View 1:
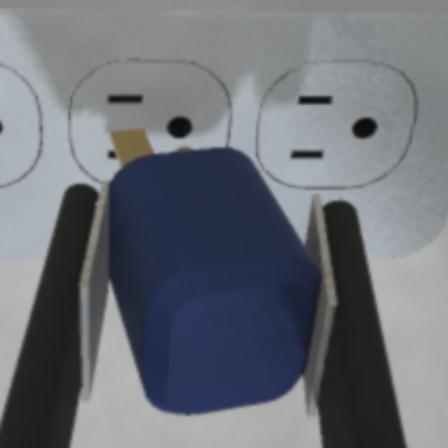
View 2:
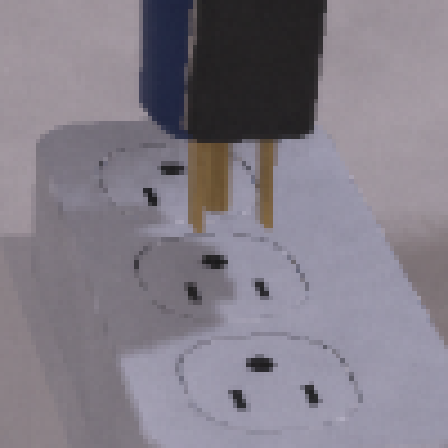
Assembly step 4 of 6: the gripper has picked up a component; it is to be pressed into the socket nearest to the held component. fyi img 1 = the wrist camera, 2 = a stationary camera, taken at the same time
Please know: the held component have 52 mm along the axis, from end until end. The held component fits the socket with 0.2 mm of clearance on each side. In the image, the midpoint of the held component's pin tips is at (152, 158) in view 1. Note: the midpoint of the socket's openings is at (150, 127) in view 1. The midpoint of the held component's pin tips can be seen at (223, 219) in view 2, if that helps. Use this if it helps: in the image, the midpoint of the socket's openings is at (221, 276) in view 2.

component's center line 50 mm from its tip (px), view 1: (235, 344)
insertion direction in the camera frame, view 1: [-0.06, -0.56, 0.83]
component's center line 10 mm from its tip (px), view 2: (224, 165)
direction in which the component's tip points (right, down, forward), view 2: [-0.02, 0.98, 0.22]
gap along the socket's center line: 11.9 mm
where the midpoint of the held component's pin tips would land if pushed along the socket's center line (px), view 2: (220, 277)
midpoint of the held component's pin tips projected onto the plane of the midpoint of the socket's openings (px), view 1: (149, 126)
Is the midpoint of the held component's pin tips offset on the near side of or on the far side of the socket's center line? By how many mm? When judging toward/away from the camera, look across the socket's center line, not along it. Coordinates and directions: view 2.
near side, 0.2 mm
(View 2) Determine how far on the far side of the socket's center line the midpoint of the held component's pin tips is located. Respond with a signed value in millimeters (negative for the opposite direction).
-0.2
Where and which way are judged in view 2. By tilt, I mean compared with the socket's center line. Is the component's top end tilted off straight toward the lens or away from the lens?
Away from the lens, 11 degrees.
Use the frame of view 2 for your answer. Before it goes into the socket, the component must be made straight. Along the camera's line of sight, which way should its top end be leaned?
Toward the camera
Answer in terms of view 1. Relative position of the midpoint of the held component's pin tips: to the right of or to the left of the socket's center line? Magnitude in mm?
left, 0.1 mm
